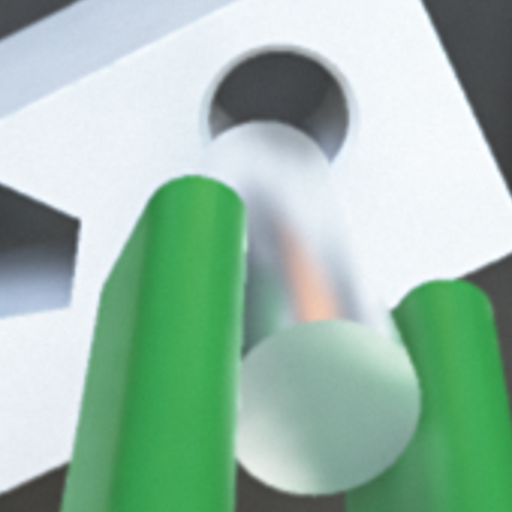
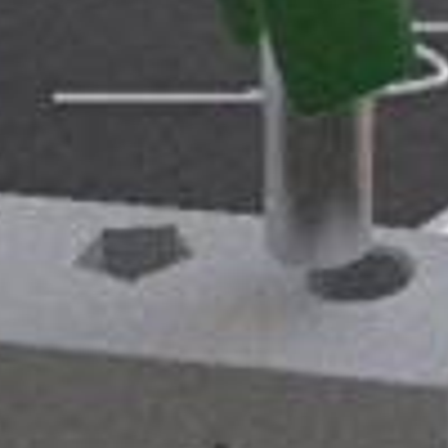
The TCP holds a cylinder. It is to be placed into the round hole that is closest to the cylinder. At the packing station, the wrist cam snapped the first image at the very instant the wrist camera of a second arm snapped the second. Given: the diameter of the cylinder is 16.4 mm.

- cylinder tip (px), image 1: (261, 189)
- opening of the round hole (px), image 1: (279, 122)
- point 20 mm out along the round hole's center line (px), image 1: (290, 177)
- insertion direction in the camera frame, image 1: [-0.07, -0.37, 0.93]
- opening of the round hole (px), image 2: (356, 271)
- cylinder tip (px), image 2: (318, 240)
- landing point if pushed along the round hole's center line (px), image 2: (319, 281)
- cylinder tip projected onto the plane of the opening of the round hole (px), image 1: (259, 169)

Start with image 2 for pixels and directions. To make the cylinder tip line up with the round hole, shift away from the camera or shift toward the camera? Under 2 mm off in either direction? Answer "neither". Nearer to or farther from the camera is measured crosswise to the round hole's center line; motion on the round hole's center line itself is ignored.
away

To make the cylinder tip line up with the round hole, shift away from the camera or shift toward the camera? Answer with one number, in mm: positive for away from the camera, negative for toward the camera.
2.6

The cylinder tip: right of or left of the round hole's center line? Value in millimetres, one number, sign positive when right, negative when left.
-5.7

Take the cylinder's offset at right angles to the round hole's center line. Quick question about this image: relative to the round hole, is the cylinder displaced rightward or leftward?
It's displaced leftward.

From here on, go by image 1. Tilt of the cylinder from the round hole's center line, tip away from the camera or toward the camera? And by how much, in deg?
1.7 degrees toward

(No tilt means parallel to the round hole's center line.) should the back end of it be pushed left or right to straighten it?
left

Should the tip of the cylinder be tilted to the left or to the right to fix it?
The tip should be tilted to the right.
